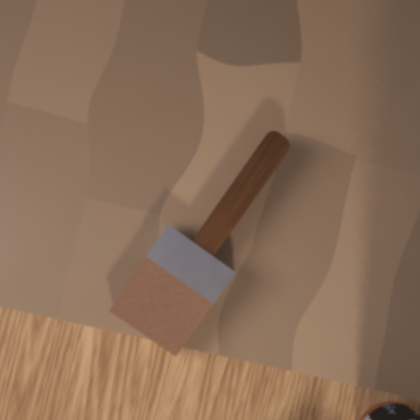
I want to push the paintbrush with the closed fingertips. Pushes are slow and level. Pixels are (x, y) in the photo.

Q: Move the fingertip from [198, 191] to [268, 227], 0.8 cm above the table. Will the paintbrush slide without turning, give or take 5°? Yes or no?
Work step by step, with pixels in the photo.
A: In the photo, it goes mostly right.
The center of mass is at [196, 257].
The push's line passes above the center of mass.
Pushing right, above the center of mass, turns it clockwise.
Answer: No
